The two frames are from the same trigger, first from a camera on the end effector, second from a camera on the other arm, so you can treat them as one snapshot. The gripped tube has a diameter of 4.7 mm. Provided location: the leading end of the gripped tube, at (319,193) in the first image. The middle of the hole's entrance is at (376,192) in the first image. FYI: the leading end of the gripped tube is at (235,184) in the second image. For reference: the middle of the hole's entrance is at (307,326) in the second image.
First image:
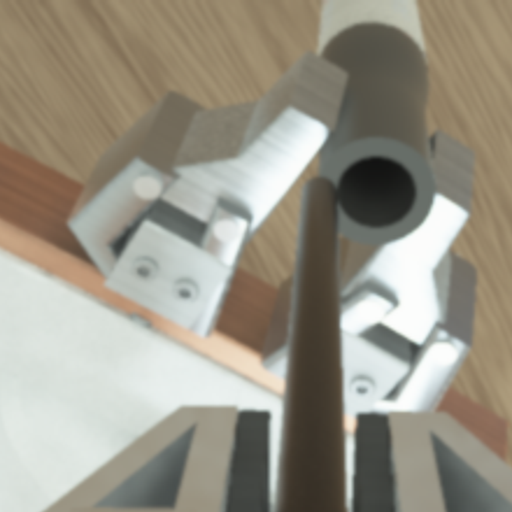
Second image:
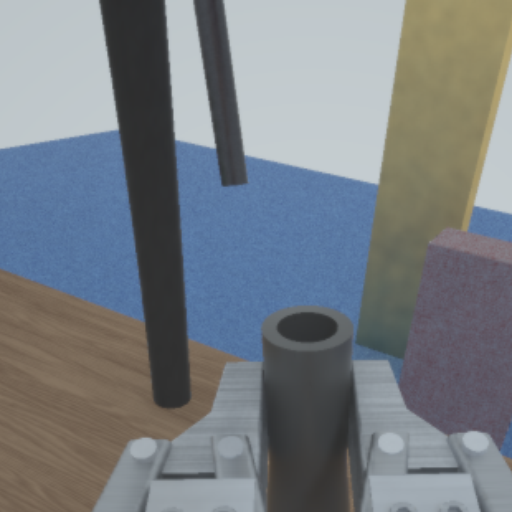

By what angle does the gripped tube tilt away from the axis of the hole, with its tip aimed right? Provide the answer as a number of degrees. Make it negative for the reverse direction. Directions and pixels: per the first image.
-1

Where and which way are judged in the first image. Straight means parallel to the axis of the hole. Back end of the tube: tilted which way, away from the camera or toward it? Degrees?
Toward the camera, 11°

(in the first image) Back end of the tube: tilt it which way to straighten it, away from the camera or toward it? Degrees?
Away from the camera, 11°

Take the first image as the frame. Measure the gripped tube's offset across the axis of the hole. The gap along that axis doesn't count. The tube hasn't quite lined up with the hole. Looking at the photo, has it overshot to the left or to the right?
It has overshot to the left.

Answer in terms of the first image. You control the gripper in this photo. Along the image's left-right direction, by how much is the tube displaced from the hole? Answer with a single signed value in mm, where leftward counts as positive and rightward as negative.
+7.9 mm

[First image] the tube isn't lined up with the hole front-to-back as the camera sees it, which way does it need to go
back, away from the camera
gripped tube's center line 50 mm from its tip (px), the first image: (316,306)
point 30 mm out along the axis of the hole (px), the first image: (379,281)
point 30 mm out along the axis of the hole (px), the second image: (306,165)
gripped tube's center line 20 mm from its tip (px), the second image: (215,49)
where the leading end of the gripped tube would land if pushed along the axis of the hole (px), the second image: (245,315)
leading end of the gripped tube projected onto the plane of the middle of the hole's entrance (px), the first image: (323,126)
